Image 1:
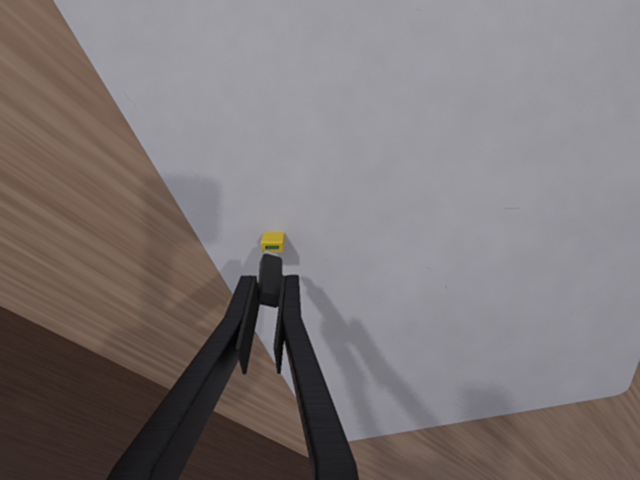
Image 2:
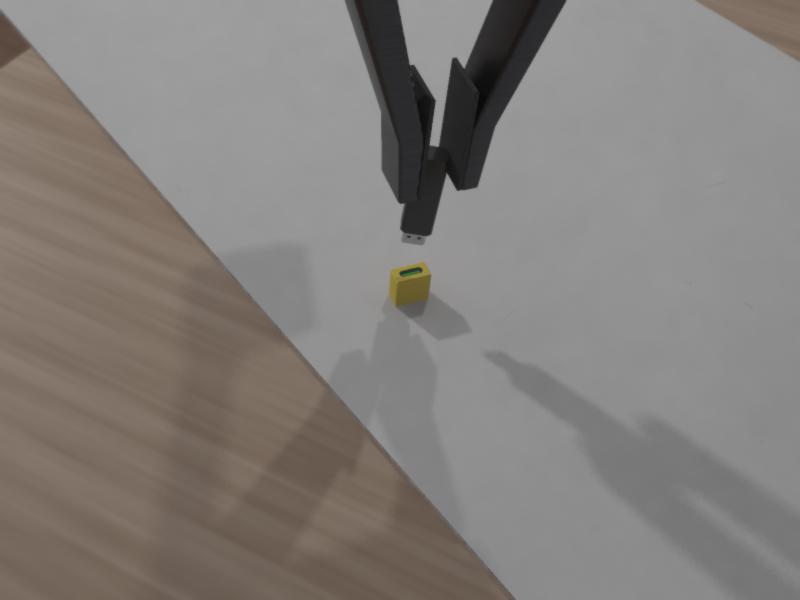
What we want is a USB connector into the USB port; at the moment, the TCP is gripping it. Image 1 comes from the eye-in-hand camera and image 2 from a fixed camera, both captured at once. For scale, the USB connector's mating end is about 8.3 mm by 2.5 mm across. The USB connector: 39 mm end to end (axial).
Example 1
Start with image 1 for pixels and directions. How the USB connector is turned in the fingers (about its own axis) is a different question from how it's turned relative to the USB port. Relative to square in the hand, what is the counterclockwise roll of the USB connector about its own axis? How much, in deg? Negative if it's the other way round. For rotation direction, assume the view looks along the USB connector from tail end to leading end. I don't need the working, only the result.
-24

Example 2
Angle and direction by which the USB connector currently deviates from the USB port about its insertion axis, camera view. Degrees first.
24° clockwise

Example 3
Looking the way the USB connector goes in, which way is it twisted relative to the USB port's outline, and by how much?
Clockwise, 24°
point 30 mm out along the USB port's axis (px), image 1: (265, 279)

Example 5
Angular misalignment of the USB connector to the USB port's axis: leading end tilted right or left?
left

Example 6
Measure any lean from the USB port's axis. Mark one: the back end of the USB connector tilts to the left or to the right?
right
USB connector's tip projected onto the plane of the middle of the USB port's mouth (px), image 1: (273, 242)
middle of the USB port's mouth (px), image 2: (411, 271)
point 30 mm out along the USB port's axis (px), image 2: (417, 209)
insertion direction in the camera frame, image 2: [-0.06, 0.66, 0.75]

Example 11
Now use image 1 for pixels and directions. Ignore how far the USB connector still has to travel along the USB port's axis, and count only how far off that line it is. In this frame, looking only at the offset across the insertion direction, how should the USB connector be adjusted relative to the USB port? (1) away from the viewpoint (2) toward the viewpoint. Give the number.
1
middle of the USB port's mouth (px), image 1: (272, 247)
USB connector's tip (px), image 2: (412, 242)
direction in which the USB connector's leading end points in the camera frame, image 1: [-0.12, -0.51, 0.85]
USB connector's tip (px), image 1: (271, 253)
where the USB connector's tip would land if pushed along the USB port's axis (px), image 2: (410, 264)

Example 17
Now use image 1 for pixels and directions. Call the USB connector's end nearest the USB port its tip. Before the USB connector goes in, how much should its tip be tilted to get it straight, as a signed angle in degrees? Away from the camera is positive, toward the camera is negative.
-2°

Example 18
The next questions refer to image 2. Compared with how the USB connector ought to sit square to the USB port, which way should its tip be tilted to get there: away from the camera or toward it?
Away from the camera

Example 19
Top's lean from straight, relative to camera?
3° away from the camera.

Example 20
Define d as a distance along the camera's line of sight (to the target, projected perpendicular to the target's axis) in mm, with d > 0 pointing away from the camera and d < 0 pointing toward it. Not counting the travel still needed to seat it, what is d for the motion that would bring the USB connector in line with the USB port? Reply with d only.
-3.4

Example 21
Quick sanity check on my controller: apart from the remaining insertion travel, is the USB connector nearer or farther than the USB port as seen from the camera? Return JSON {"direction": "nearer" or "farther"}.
{"direction": "farther"}
